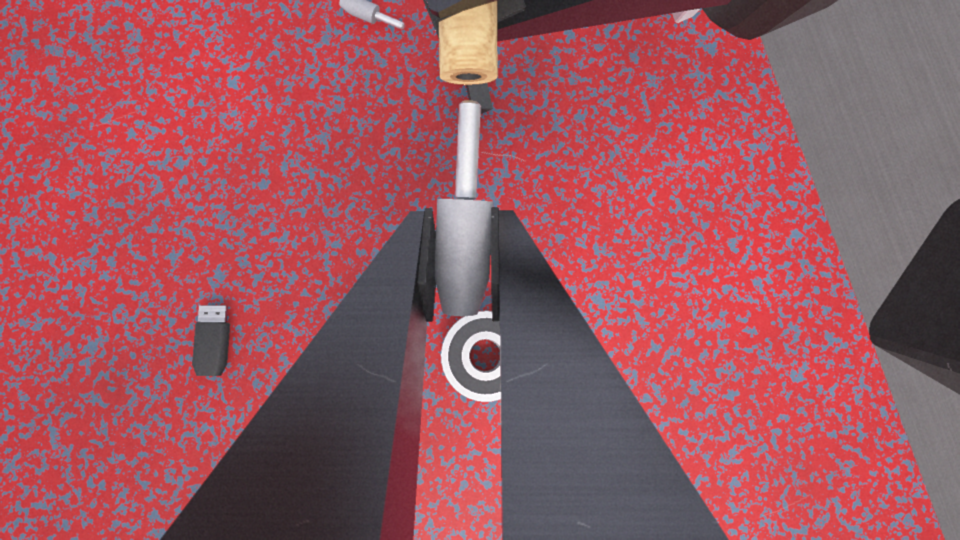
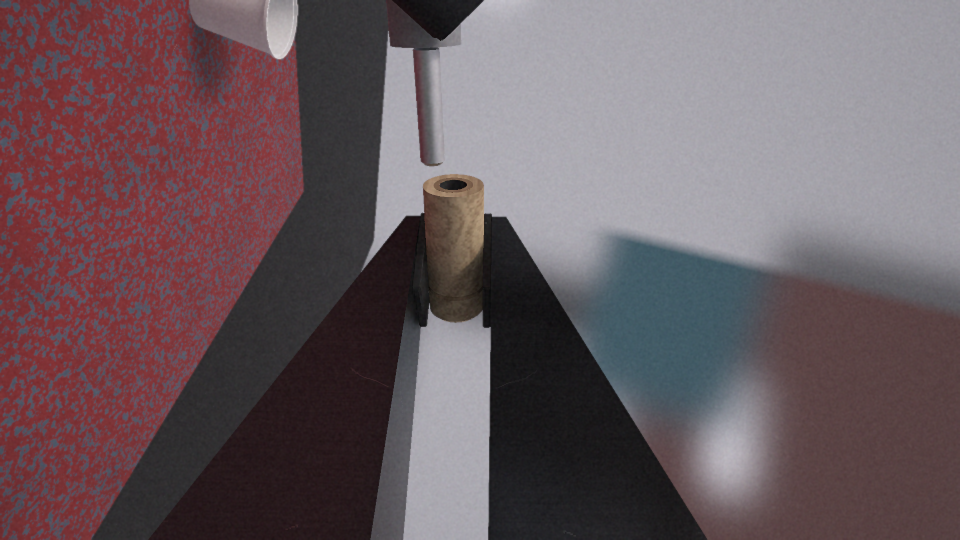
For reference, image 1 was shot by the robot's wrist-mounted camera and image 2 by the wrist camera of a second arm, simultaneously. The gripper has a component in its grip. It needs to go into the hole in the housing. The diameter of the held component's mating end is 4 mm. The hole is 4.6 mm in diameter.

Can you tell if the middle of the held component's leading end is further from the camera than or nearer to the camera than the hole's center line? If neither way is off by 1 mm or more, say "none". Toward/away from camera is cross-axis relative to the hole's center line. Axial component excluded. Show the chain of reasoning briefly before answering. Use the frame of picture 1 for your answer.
Picture 1: tip at [470, 102], hole at [468, 76]
Picture 2: tip at [433, 163], hole at [453, 185]
Let g be the gap along the axis, d the offset away from picture 1's camera, and s the offset to the right in picture 1
s ≈ 0.2 mm
In picture 1 it looks 4.4 mm out along the axis: 0.96 g + 0.26 d = 4.4
In picture 2 it looks -3.2 mm across the axis (right is positive): -0.99 d - 0.13 s = -3.2
Solving: g = 3.7 mm, d = 3.2 mm
Answer: further
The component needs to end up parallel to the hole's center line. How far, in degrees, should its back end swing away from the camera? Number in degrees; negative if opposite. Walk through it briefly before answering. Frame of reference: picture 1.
If it were straight, the component would be seen about 77° from end-on
It's seen about 78° from end-on
Its back end leans 78 - 77 = 1° further from the camera, so its tip points nearer to the camera
Answer: -1
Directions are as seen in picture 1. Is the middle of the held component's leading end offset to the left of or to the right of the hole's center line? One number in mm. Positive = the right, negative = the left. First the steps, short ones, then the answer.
Tip at [470, 102], hole at [468, 76]
Gap along the axis ≈ 3.7 mm
Pushed straight in, it lands at [469, 81]
Its miss has a component of 1.1 px to the right
Scale that way ≈ 5.55 px/mm
Offset = 1.1 / 5.55 = 0.2 mm
Answer: 0.2
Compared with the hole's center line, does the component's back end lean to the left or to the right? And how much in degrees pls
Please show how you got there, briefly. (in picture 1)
Tip at [470, 102]
30 mm back along its center line: [462, 264]
If it were straight, that would be at [472, 264]
The difference has a component of 9.6 px to the left
At about 5.29 px/mm, that's 9.6 / 5.29 = 1.8 mm
Its back end leans asin(1.8 / 30) = 3° that way, so its tip points to the right
Answer: left, 3°
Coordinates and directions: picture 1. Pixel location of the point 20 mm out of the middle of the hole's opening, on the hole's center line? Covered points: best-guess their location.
[470, 190]
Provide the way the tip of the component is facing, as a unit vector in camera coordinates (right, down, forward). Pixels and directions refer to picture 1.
[0.05, -0.99, -0.10]
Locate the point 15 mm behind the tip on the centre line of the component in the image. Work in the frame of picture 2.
[427, 66]
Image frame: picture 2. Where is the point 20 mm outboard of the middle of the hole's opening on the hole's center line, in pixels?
[449, 57]
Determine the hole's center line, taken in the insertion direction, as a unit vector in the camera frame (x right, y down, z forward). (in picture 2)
[0.00, 0.86, 0.51]
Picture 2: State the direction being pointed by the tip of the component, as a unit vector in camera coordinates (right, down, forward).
[0.02, 0.89, 0.46]
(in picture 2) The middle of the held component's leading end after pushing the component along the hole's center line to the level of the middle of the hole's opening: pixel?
[434, 185]
